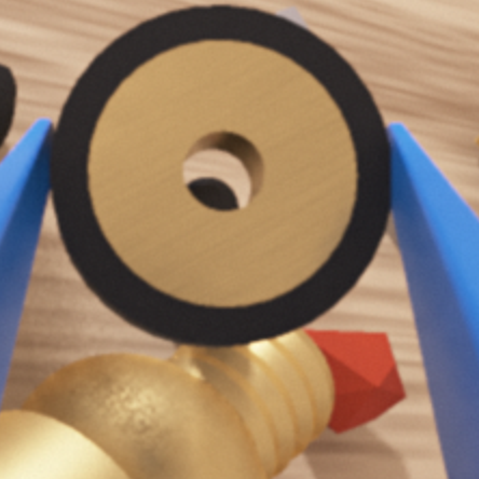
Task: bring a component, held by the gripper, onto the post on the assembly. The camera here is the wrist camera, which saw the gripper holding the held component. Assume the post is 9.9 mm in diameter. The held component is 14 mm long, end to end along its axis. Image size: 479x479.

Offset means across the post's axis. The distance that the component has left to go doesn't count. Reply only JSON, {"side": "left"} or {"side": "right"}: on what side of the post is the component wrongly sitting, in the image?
{"side": "right"}

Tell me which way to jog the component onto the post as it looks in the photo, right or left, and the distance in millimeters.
Left, 0.9 millimeters

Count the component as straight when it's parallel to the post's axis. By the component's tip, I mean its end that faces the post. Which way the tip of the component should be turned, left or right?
It should be turned to the right.

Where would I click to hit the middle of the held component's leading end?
(212, 187)

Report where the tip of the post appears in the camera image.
(207, 206)

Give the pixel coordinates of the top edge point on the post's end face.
(207, 184)

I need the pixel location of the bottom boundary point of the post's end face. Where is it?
(207, 228)

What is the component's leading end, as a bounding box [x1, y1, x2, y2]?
[53, 33, 368, 347]

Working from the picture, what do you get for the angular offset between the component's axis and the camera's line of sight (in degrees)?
11

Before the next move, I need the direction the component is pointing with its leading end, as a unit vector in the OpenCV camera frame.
[-0.10, 0.17, 0.98]

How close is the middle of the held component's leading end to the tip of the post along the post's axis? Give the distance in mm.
Can't tell exactly when looking along the axis: about 0 to 19 mm. A look from the side would help.

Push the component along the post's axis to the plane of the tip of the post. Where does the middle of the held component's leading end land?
(213, 193)

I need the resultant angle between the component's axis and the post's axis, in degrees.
6
